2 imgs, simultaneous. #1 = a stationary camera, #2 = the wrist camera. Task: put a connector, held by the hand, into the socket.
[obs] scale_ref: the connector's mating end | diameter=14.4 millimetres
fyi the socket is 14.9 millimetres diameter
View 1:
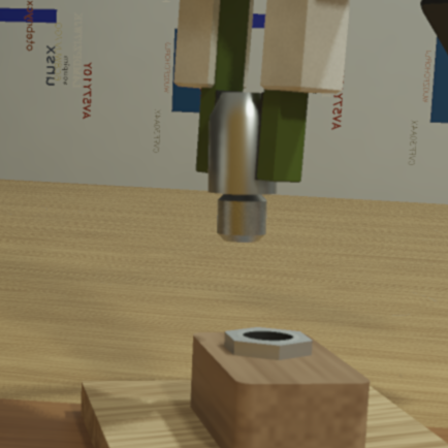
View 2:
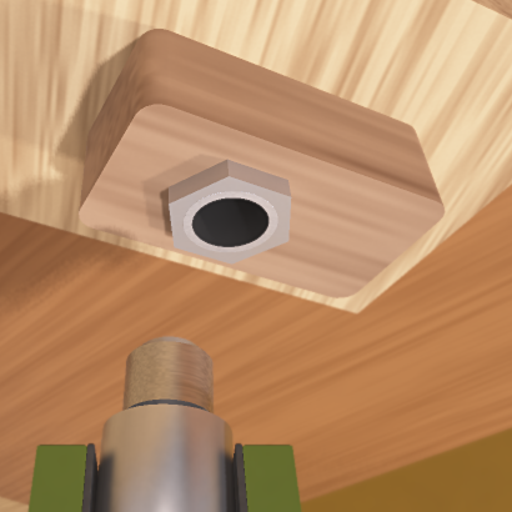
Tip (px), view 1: (241, 240)
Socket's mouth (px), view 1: (268, 335)
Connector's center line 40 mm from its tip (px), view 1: (244, 101)
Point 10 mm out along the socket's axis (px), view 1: (269, 301)
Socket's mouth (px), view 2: (230, 223)
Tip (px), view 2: (169, 352)
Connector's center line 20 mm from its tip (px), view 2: (166, 474)
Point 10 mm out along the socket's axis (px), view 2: (234, 265)
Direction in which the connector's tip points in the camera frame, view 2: [0.03, -0.70, 0.71]
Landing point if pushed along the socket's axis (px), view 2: (169, 230)
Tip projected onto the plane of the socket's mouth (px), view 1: (236, 329)

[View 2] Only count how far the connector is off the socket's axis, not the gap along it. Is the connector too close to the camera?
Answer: No.

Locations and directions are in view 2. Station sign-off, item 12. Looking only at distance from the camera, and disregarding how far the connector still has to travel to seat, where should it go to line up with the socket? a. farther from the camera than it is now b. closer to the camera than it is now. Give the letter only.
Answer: b

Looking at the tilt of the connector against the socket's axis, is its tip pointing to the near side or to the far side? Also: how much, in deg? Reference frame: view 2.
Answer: 0 degrees

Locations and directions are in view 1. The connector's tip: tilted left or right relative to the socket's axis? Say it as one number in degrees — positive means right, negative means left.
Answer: 1
